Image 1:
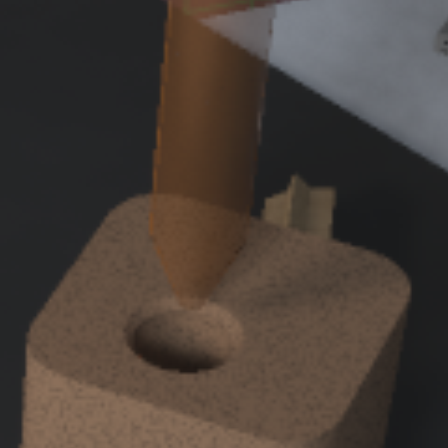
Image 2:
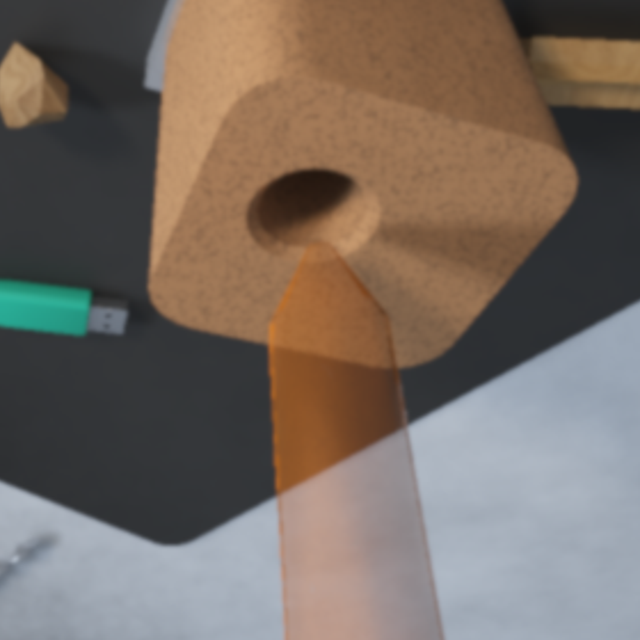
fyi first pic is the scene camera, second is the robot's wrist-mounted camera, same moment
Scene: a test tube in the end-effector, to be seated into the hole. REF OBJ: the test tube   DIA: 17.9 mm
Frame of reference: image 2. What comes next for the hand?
Move the test tube 1 mm left and 1 mm towards the camera. Then slide it straight in.
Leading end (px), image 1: x=191, y=302
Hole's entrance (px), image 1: x=183, y=334
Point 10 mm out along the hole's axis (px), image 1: x=188, y=291
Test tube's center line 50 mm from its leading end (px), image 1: x=214, y=71
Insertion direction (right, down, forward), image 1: [-0.02, 0.65, 0.76]
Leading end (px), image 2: x=320, y=250
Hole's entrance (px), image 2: x=312, y=217
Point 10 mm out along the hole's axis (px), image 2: x=317, y=261
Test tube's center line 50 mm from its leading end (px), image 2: x=354, y=553
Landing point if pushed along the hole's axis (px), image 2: x=316, y=220
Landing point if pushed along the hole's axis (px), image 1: x=187, y=331
